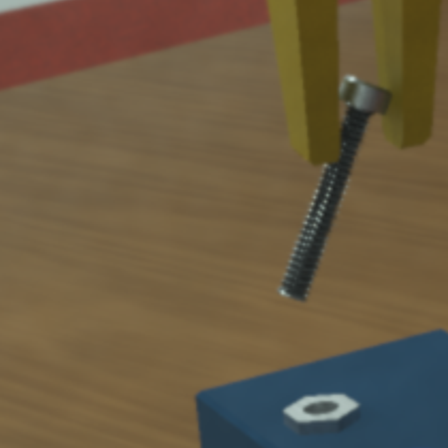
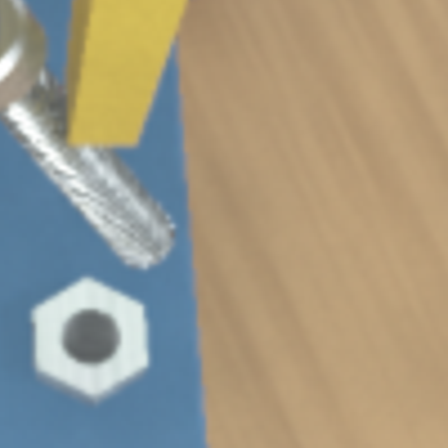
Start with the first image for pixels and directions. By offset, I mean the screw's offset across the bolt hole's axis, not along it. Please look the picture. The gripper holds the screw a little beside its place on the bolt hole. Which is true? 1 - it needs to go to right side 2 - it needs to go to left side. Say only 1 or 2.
1
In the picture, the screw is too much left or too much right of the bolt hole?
Too much left
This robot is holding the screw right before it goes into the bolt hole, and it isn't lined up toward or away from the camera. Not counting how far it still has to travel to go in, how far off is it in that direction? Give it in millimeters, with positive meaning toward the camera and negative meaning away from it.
+1 mm
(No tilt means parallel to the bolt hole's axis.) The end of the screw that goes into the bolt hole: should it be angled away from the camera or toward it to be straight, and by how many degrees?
Away from the camera, 11°
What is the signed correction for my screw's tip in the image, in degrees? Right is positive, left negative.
25°
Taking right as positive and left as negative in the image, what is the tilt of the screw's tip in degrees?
-25°
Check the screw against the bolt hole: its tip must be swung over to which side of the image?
Right
